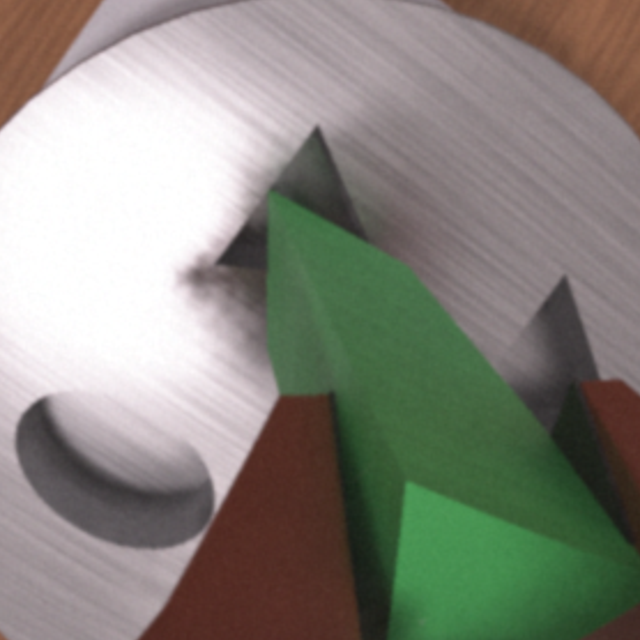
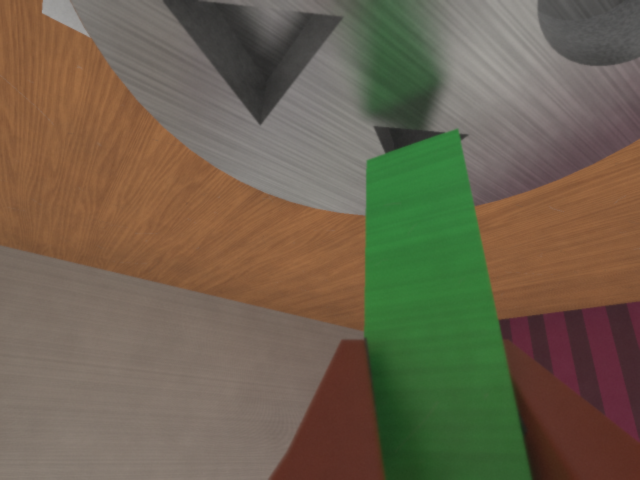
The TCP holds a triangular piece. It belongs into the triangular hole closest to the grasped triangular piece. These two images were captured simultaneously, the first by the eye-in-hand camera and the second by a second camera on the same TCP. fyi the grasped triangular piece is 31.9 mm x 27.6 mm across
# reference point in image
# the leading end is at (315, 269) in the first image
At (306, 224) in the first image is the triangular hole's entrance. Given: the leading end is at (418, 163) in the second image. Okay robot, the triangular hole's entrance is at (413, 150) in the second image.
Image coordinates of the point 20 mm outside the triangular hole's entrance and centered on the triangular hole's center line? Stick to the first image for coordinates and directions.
(315, 245)
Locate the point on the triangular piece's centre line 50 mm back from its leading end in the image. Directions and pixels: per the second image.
(431, 291)
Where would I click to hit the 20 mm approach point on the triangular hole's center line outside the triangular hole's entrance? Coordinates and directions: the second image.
(419, 191)
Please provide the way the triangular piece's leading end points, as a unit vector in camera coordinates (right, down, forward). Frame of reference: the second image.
[0.07, -0.81, 0.58]
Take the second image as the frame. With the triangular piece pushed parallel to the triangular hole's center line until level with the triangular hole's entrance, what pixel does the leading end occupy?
(414, 138)
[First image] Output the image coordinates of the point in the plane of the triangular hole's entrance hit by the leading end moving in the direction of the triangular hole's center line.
(309, 254)
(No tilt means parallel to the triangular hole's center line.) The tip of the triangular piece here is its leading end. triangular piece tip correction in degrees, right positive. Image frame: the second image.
-2
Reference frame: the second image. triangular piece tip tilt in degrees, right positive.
2
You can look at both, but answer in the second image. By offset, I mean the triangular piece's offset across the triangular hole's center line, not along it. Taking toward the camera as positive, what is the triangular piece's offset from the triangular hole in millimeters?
6.4 mm
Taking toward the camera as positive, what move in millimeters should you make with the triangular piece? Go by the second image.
-6.4 mm
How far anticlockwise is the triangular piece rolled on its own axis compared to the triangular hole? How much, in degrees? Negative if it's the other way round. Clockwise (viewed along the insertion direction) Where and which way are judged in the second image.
36
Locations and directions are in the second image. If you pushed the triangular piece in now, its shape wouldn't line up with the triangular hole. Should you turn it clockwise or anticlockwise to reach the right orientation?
Turn it clockwise.
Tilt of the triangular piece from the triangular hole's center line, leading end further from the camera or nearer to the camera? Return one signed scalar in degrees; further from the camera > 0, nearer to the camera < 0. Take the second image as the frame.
5
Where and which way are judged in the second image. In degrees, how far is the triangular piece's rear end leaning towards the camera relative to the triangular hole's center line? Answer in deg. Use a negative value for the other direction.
5
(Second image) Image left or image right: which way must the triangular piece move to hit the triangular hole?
Image left
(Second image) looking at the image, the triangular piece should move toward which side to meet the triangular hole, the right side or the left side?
the left side
